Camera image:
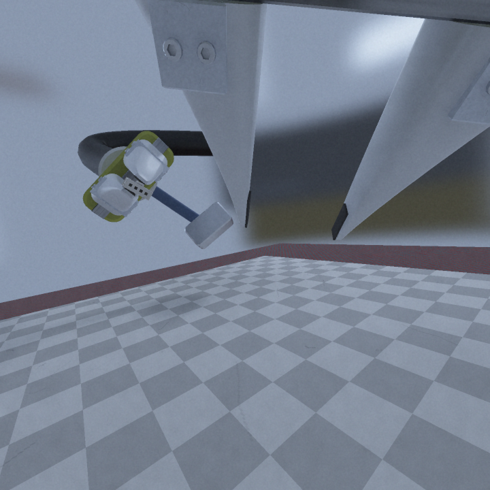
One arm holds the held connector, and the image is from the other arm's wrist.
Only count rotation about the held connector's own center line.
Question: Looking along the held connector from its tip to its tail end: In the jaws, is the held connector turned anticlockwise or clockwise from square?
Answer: anticlockwise

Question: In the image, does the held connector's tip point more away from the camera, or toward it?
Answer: toward
